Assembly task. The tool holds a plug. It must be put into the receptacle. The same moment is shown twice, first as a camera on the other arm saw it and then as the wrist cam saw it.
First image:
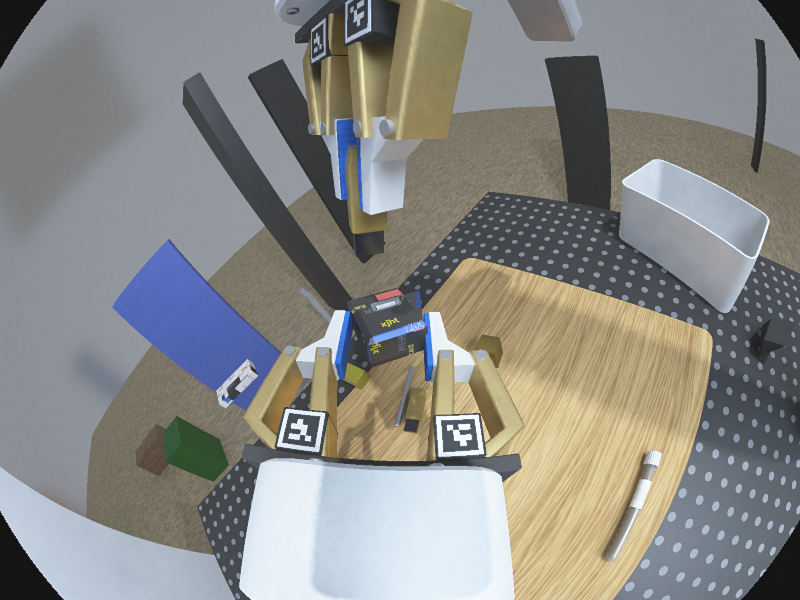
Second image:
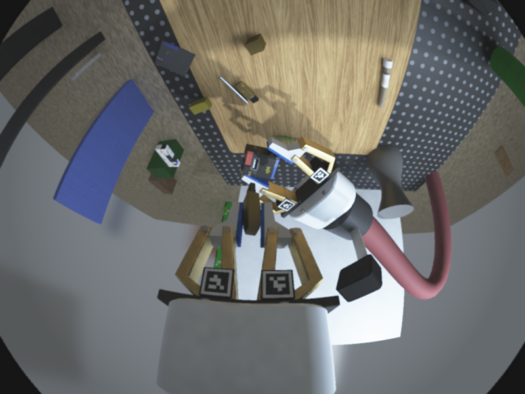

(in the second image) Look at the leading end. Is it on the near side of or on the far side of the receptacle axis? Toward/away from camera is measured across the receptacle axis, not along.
Far side
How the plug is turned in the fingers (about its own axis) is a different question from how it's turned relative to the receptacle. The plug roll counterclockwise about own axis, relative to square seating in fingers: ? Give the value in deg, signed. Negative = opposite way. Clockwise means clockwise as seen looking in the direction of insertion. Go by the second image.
-18.9
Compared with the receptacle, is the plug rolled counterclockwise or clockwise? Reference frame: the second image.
Clockwise
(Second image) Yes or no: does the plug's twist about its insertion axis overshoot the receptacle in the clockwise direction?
Yes
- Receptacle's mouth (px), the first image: [386, 303]
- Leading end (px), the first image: [369, 252]
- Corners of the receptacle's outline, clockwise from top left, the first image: [372, 304], [396, 297], [400, 303], [375, 310]
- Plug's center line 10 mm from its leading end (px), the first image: [368, 231]
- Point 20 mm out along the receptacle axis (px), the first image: [383, 267]
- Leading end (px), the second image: [250, 187]
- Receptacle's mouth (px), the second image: [255, 164]
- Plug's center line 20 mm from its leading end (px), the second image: [251, 204]
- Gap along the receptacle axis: 28.1 mm
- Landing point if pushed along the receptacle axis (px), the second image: [253, 168]
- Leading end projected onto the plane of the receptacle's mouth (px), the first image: [374, 306]
